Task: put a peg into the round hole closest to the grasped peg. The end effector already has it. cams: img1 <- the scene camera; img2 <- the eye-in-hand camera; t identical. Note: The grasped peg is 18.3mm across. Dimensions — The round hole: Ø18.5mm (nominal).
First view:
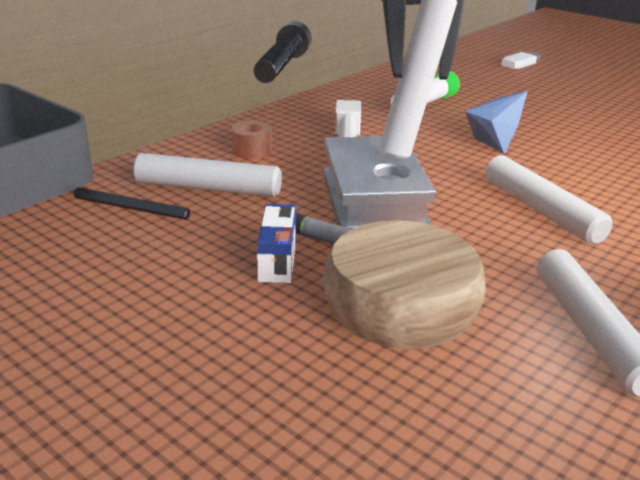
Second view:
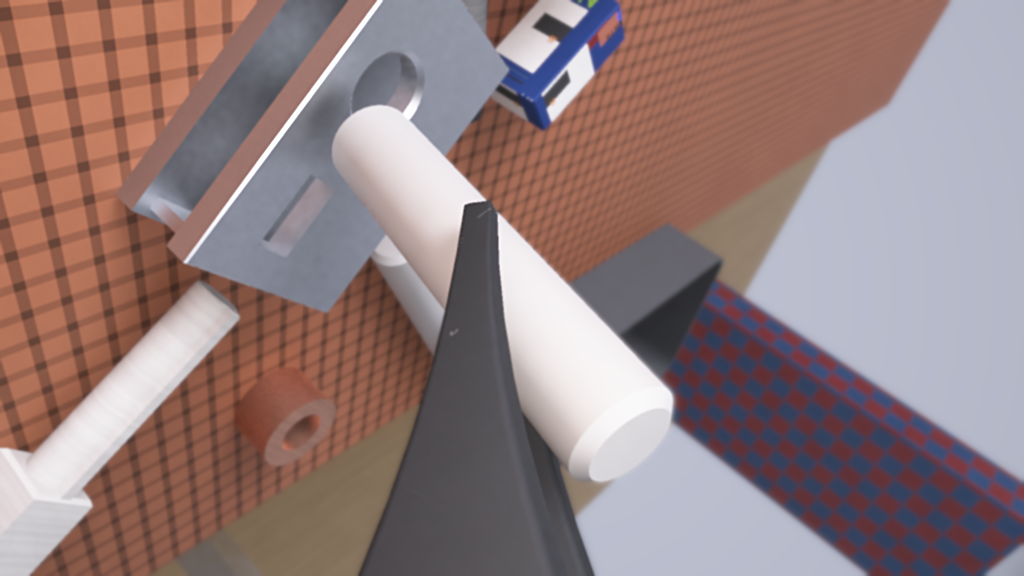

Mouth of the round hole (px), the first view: (391, 171)
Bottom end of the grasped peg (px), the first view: (393, 154)
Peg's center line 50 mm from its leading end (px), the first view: (419, 67)
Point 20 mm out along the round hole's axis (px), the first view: (394, 138)
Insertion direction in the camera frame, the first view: [-0.02, 0.86, 0.51]
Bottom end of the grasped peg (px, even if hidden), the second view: (369, 141)
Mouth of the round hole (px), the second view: (388, 95)
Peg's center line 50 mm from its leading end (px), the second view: (488, 279)
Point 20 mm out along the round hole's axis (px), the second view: (451, 139)
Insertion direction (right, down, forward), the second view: [-0.72, -0.56, 0.41]
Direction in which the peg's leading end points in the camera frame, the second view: [-0.52, -0.59, 0.61]
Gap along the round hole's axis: 6 mm
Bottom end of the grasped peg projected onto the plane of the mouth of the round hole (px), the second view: (352, 128)
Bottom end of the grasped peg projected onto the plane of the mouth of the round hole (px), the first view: (393, 163)
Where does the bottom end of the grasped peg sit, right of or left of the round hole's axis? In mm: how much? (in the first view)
0 mm
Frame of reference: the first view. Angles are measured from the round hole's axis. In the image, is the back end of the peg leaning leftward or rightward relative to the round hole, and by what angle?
Rightward, 12°
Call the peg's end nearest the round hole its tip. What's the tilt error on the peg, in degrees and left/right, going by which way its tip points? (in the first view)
12° left
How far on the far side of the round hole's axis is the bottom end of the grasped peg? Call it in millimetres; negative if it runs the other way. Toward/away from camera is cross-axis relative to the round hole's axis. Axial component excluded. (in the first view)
11
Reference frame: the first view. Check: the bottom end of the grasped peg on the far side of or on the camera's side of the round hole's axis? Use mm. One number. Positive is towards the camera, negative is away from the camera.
-11
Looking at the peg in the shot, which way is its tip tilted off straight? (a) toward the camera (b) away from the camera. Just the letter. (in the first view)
a
